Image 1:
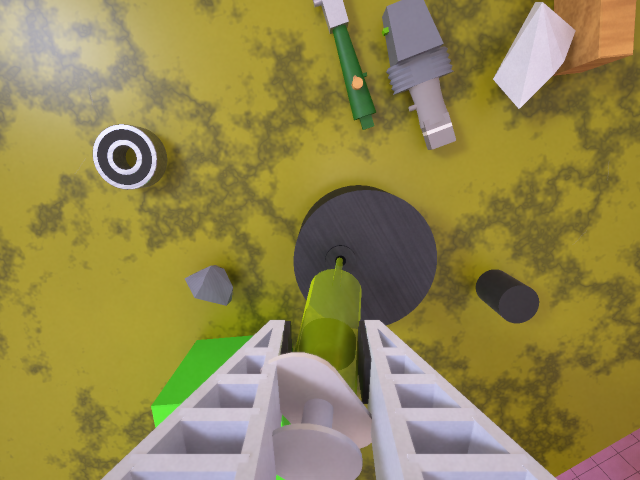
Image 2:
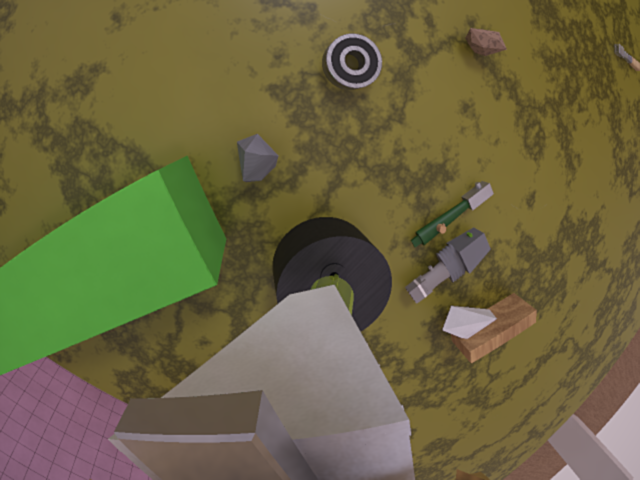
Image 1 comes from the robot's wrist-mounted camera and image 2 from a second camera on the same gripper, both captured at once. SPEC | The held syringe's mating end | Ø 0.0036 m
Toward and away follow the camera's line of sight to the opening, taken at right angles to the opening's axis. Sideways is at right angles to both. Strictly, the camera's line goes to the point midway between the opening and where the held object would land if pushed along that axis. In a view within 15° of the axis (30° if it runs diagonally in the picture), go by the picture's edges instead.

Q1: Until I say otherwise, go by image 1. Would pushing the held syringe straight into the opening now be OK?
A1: No. Tilt the held syringe's back end 11 deg right and 17 deg toward the camera, pivoting on its leading end. Move the held syringe 1.1 mm away from the camera. Then push it straight in.
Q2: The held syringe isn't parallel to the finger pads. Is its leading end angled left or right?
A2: Right
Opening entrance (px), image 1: [340, 260]
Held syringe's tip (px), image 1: [339, 260]
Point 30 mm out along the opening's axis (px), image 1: [344, 280]
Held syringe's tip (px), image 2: [336, 276]
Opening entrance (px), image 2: [333, 276]
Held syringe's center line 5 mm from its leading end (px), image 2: [335, 280]
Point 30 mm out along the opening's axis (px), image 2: [348, 303]
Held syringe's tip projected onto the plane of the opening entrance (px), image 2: [335, 274]
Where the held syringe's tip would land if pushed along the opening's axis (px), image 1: [339, 258]
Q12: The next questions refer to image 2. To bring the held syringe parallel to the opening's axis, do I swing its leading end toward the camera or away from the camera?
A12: Toward
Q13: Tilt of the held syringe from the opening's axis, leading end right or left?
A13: Right
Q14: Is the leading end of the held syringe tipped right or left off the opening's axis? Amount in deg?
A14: Right, 17 deg
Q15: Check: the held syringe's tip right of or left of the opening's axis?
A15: Right
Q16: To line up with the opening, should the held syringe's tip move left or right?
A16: Left
